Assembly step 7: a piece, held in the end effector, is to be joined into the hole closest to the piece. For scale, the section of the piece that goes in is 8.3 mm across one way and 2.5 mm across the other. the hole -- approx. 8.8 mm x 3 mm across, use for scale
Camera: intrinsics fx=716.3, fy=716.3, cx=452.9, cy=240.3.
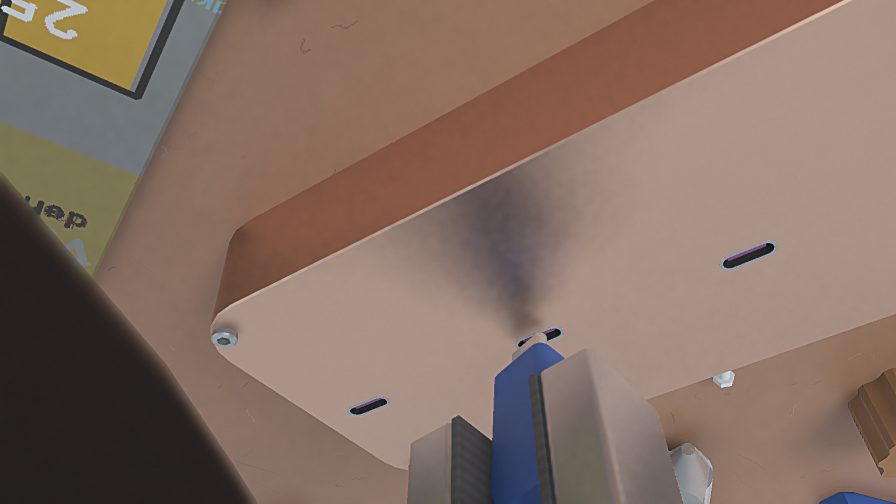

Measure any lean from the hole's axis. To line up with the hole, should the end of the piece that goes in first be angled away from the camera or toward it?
toward

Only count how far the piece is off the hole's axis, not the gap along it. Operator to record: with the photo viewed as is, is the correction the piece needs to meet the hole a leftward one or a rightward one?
Rightward

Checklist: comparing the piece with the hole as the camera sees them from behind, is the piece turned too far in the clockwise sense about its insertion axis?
No

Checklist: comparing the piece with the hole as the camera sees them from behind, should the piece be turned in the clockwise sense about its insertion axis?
Yes

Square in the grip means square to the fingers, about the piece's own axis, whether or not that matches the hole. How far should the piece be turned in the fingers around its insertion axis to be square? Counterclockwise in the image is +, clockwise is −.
-9°

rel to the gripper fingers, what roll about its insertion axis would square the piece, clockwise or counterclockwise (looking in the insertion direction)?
clockwise

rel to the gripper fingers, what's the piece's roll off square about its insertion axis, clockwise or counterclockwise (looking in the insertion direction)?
counterclockwise

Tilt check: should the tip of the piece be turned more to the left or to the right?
left

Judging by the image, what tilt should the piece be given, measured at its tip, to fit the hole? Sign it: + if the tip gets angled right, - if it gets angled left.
-4°

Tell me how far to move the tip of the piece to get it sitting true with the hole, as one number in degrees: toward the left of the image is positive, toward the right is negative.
4°

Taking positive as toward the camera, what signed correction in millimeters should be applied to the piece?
-1 mm

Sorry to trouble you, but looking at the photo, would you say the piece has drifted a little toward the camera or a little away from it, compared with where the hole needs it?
toward
